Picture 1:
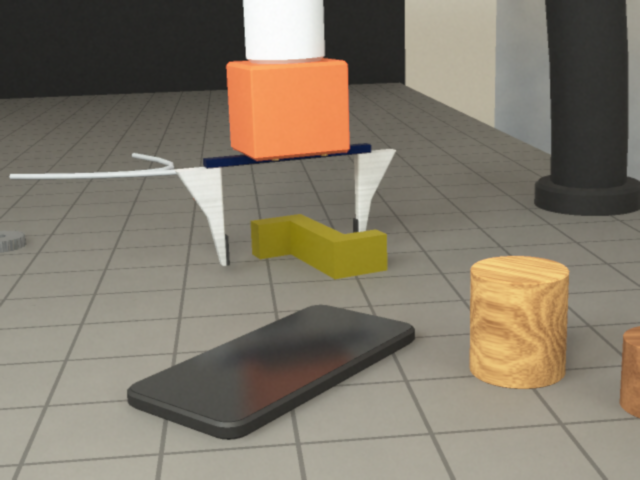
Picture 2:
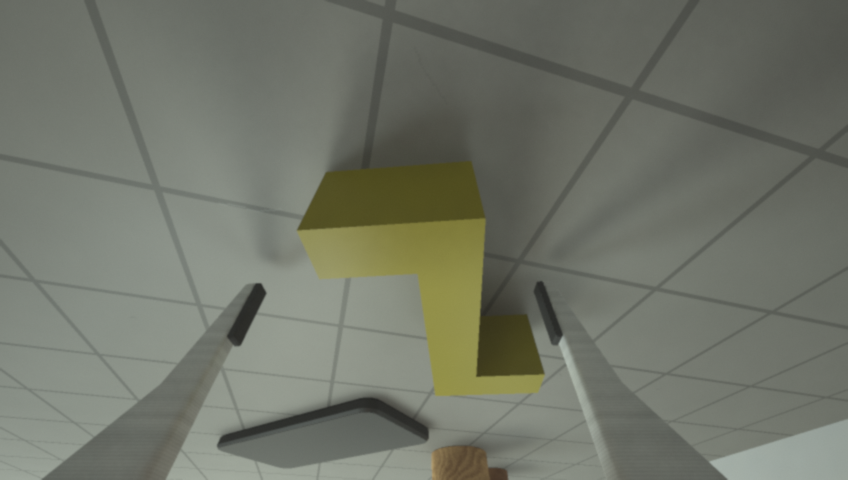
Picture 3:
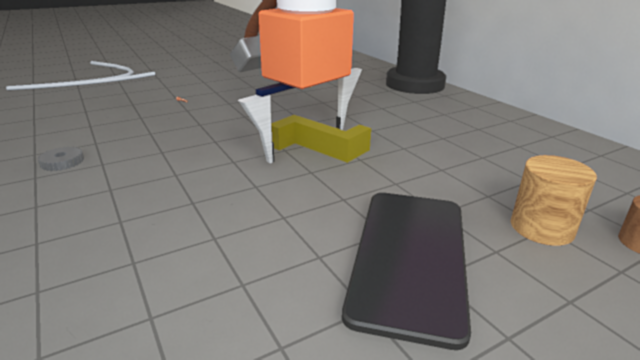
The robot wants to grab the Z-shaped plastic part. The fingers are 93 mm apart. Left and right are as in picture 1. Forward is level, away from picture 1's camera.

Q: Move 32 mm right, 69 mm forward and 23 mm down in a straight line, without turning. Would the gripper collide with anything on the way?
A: Yes
